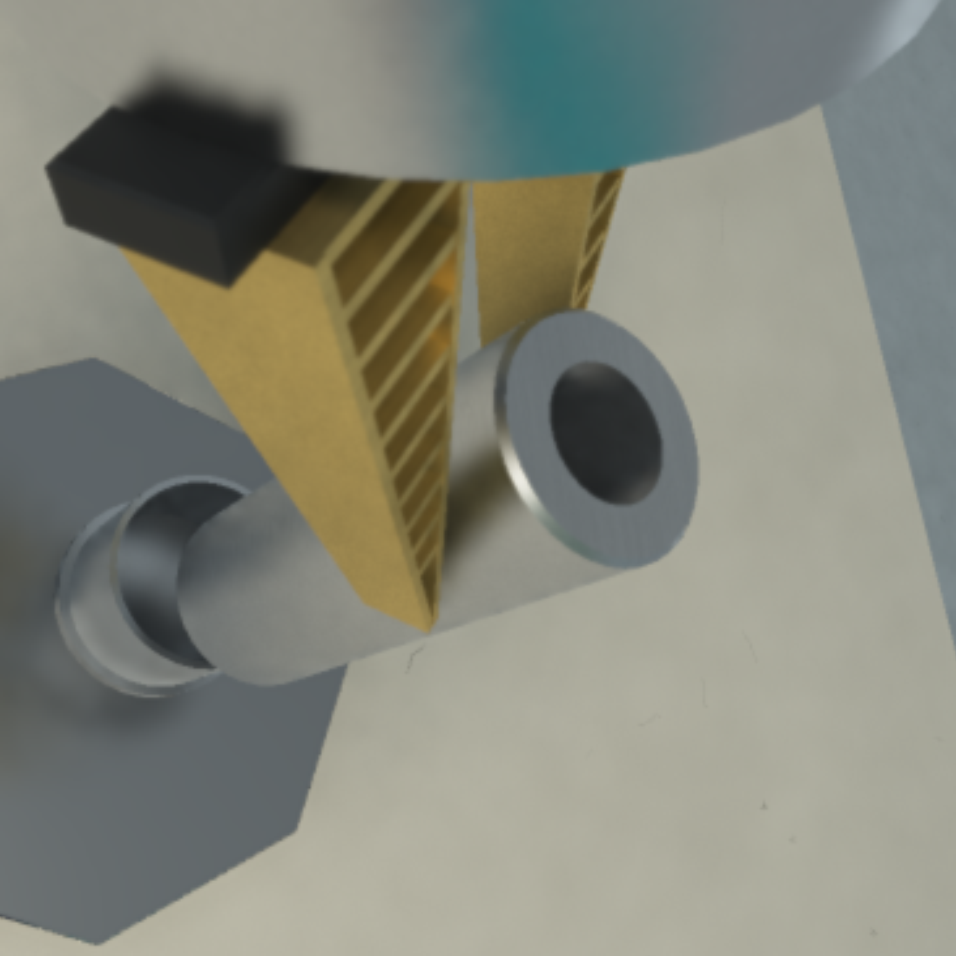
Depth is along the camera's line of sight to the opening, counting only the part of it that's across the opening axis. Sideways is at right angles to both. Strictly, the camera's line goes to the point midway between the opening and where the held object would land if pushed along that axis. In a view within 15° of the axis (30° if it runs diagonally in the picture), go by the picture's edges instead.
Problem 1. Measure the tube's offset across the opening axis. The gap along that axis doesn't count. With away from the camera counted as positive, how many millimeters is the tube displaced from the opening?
3.0 mm
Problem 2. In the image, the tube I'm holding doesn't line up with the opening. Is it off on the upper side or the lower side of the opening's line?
lower
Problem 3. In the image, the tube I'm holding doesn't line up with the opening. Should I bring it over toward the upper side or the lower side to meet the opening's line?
upper
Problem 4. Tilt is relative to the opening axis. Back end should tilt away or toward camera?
toward
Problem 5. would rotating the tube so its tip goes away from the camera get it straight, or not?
yes
